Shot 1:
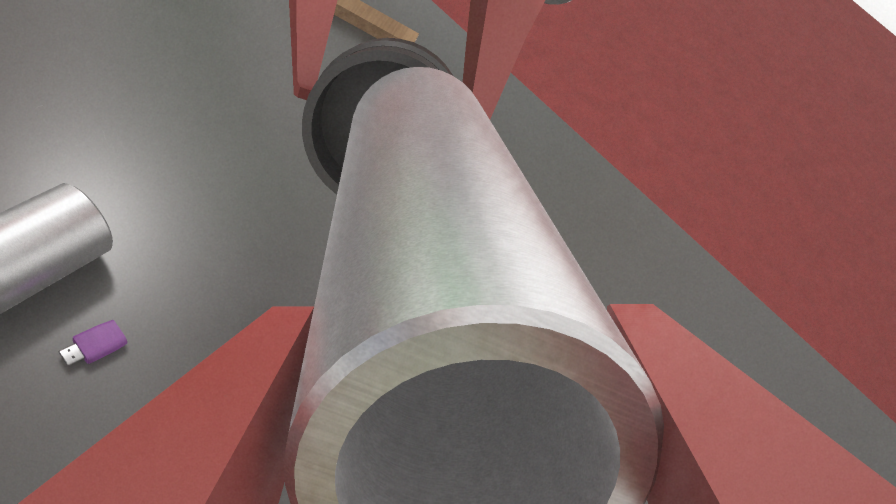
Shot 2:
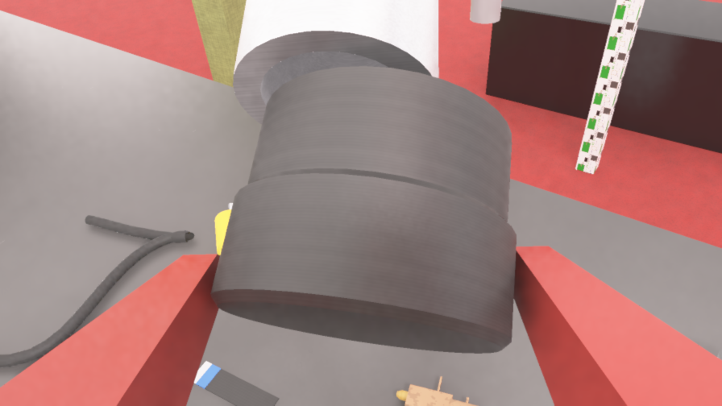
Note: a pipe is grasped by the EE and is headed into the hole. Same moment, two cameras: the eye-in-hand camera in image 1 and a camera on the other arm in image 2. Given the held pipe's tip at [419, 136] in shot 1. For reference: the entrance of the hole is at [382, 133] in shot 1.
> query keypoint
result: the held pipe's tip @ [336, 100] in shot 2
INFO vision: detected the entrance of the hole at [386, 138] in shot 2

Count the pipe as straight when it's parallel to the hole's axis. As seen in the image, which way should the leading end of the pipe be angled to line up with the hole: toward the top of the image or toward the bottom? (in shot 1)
bottom
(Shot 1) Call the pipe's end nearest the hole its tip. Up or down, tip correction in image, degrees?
Down 4.0°
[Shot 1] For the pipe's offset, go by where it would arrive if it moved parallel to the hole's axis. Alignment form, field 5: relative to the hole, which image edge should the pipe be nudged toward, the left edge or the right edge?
Left edge
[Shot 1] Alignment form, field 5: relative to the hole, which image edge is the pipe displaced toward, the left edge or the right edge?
Right edge
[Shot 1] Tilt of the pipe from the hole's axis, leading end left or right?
Left
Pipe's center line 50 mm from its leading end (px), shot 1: [431, 203]
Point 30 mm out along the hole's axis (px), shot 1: [370, 158]
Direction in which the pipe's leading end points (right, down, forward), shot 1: [-0.09, -0.43, 0.90]
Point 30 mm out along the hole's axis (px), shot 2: [405, 5]
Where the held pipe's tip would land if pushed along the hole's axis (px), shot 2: [331, 122]
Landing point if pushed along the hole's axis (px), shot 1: [419, 133]
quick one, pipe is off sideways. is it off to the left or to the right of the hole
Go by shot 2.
to the left
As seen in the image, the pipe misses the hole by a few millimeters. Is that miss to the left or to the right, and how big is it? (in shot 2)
To the left, 10.0 mm
